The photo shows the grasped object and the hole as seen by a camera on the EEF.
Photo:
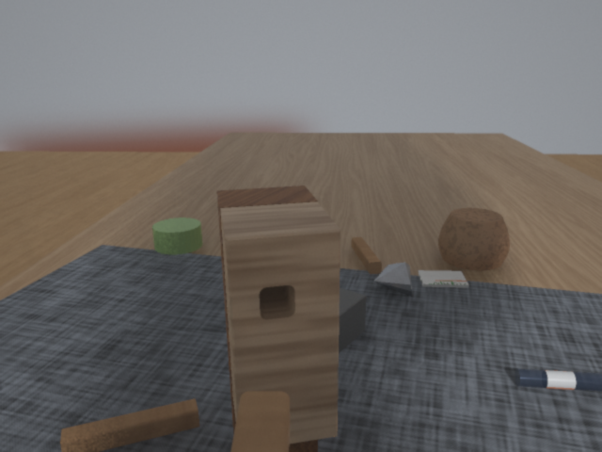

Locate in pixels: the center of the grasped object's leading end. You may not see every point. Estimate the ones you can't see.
[265, 410]

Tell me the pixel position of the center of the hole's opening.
[277, 302]

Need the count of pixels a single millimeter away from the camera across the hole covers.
3.1

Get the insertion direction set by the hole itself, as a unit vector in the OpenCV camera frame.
[-0.21, -0.32, 0.92]

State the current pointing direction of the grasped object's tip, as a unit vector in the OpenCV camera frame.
[0.00, -0.39, 0.92]

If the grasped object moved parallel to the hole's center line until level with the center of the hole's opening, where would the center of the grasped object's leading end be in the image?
[244, 306]

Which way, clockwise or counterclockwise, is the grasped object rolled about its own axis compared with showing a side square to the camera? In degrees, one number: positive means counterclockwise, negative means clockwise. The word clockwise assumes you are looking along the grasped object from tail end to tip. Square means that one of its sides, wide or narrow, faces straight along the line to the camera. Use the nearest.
+6.7

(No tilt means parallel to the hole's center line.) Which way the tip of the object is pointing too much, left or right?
It points too much to the right.
